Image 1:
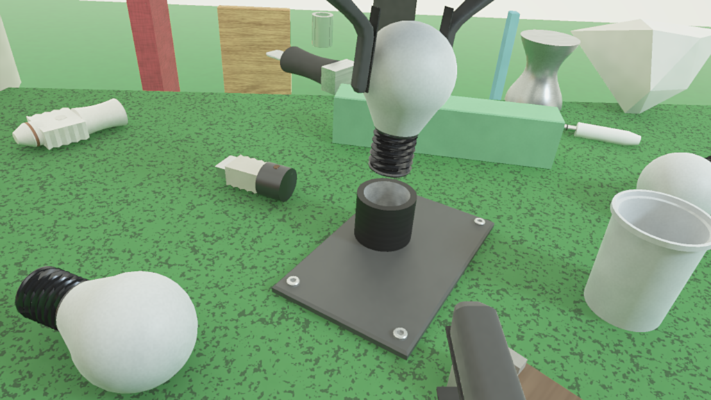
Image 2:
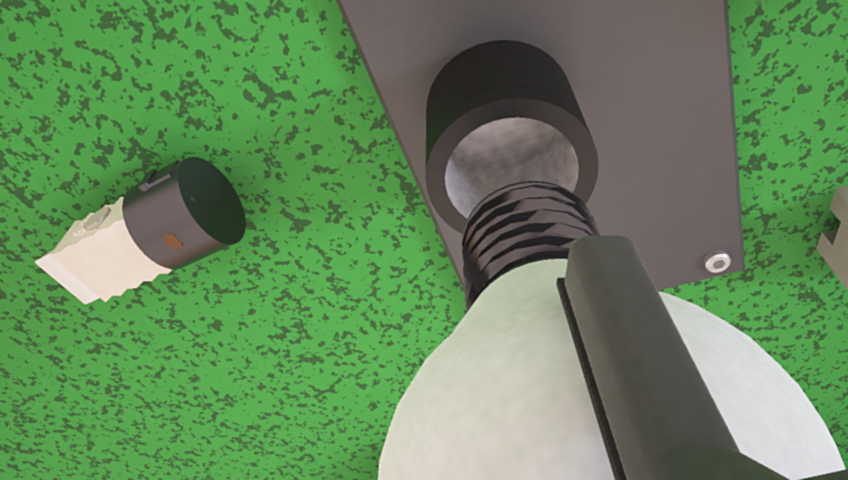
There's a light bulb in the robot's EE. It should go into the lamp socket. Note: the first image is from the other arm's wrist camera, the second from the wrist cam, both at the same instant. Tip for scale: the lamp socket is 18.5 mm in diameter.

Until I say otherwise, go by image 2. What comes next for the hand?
Swing the light bulb's back end 5° away from the camera, pivoting on its leading end. Move the light bulb 1 mm towards the camera. Then guide it straight in.
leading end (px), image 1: (389, 168)
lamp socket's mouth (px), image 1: (386, 193)
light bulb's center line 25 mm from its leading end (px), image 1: (400, 106)
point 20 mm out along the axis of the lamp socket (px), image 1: (391, 148)
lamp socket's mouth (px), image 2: (511, 177)
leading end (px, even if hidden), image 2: (526, 236)
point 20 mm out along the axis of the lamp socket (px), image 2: (529, 272)
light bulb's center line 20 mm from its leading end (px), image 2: (555, 346)
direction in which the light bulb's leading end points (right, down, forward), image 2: [-0.01, -0.55, 0.84]
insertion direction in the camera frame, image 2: [0.00, -0.62, 0.78]
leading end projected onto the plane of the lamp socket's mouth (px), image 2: (515, 183)
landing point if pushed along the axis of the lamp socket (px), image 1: (386, 194)
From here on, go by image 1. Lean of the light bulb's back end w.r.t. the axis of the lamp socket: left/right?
right
